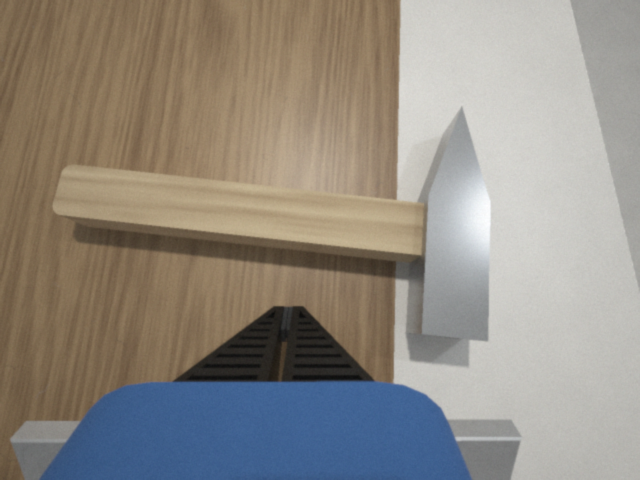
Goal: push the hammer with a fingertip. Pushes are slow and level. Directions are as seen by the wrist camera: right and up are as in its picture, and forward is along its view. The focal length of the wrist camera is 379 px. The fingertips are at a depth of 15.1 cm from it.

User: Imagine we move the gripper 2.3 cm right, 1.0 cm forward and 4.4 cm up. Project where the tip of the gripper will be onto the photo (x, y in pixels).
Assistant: (343, 203)

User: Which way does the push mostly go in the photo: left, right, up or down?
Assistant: up

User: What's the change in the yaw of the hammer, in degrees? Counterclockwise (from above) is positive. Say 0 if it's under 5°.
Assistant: -24

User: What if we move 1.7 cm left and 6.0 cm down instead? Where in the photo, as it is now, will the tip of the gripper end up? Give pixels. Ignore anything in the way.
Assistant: (245, 463)

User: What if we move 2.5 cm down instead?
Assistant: (288, 374)

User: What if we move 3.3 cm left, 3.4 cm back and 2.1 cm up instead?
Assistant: (173, 263)

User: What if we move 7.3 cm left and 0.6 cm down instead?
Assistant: (105, 326)

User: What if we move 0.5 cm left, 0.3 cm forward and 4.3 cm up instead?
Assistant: (277, 205)
